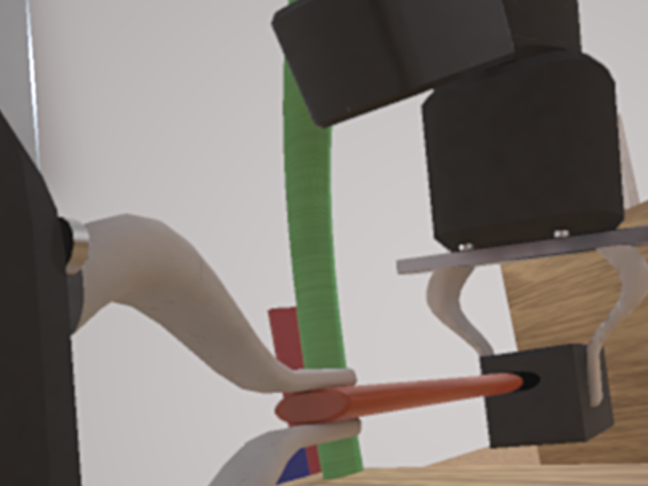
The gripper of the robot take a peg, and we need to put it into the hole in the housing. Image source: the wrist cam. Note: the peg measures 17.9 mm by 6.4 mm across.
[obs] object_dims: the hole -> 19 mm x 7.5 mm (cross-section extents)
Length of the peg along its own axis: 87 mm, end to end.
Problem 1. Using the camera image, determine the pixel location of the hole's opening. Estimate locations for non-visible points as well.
(514, 382)
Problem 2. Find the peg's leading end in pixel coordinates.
(497, 384)
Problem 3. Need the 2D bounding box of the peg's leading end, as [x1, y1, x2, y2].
[474, 376, 520, 392]
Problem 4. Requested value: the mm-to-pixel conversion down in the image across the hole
2.9
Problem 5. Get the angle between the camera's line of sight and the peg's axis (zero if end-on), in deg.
23 degrees
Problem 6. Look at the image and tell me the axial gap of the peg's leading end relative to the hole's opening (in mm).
16 mm
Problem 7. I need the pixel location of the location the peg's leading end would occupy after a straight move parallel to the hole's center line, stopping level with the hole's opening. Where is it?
(514, 382)
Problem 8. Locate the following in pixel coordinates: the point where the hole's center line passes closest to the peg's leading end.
(497, 384)
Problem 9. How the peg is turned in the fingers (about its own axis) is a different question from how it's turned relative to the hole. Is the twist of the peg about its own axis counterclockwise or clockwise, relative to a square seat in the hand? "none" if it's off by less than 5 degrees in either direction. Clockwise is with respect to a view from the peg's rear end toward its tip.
none
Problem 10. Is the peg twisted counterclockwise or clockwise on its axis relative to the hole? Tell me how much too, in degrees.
0 degrees
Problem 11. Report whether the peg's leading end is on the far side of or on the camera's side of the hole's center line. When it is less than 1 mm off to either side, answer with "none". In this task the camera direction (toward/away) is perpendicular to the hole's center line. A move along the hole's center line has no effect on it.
none
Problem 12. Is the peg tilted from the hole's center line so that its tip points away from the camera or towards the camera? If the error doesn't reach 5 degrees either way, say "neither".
neither
